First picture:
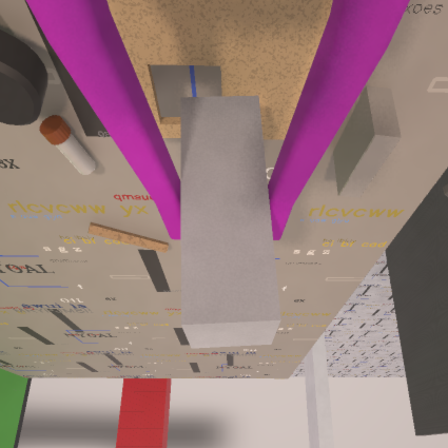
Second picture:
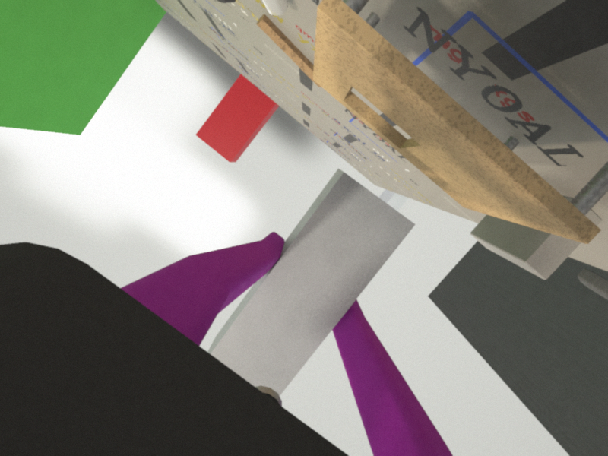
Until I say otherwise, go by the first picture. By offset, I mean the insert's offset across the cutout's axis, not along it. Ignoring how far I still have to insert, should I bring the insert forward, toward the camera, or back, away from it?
I should bring it back.
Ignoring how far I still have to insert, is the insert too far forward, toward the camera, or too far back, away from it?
It's too far forward.
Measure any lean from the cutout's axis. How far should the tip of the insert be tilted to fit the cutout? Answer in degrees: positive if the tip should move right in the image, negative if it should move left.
+3°
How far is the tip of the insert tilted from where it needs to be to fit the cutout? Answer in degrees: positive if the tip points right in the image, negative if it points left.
-3°
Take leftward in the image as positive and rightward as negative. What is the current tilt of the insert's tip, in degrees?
3°
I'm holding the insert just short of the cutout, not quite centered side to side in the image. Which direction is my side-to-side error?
Rightward.
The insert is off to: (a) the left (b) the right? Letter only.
b
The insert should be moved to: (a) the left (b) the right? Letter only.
a
